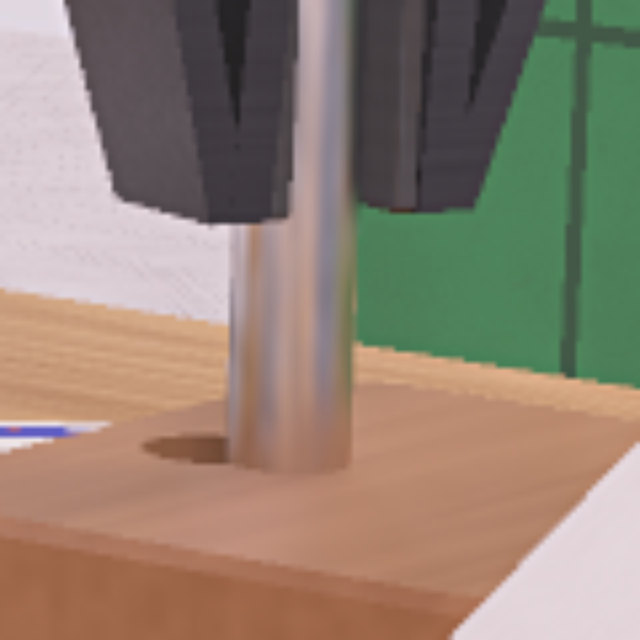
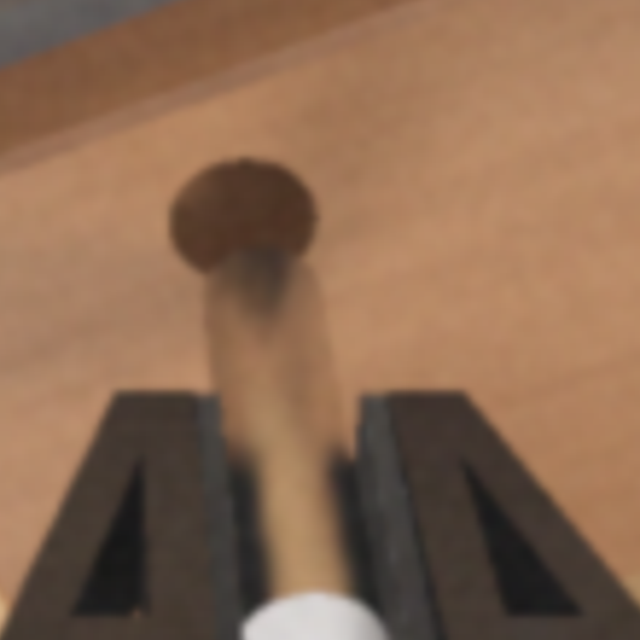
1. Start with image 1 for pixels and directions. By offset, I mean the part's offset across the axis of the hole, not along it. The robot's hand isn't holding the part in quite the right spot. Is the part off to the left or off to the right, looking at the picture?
It's off to the right.
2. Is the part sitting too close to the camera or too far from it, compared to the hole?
Too close
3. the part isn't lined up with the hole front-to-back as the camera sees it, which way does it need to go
back, away from the camera
